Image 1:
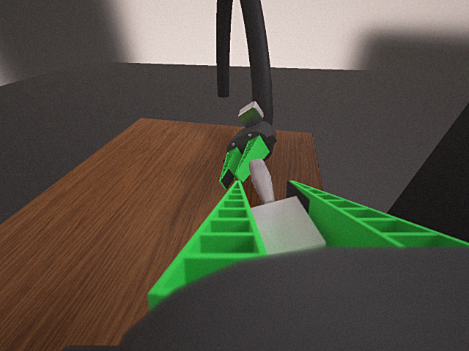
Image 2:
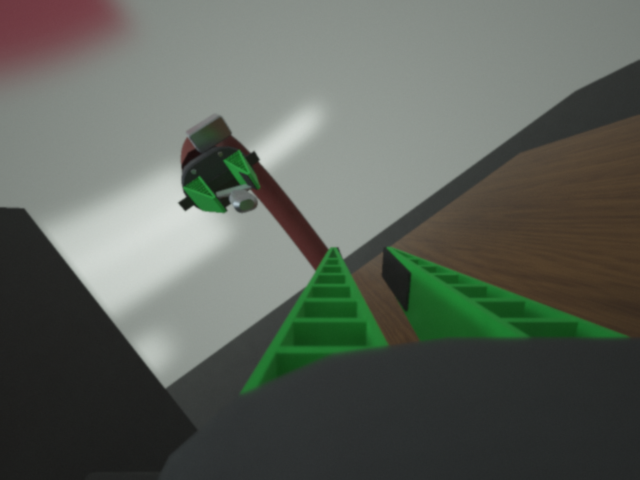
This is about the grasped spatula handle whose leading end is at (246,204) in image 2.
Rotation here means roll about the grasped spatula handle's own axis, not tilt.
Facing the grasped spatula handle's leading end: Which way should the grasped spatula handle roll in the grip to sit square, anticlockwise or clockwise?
anticlockwise
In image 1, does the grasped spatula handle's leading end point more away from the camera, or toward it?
away
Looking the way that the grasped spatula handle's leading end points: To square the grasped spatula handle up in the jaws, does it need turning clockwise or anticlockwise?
clockwise
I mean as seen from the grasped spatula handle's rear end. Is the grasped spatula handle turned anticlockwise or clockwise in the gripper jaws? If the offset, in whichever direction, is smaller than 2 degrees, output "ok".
anticlockwise
